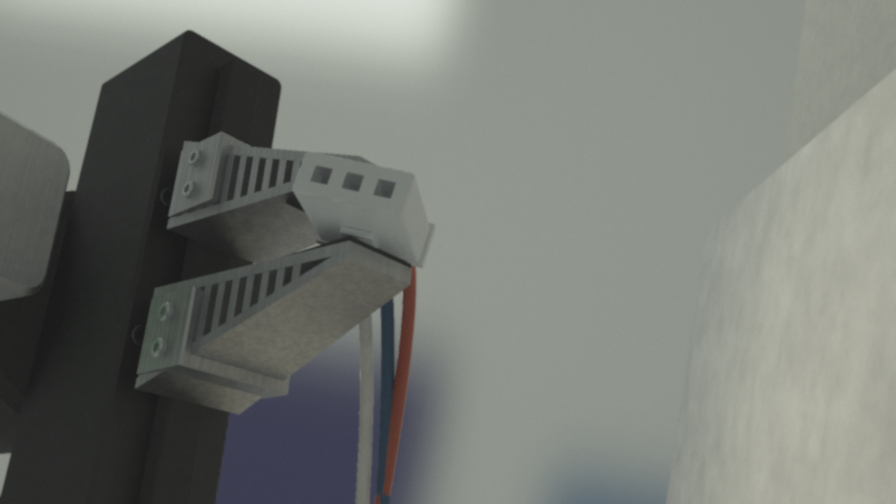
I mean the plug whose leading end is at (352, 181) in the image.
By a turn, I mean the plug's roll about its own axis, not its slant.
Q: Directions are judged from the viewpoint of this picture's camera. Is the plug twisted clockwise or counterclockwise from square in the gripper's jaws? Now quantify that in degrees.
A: clockwise, 12.2°

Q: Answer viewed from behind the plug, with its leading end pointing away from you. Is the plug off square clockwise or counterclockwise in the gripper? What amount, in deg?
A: counterclockwise, 12.2°
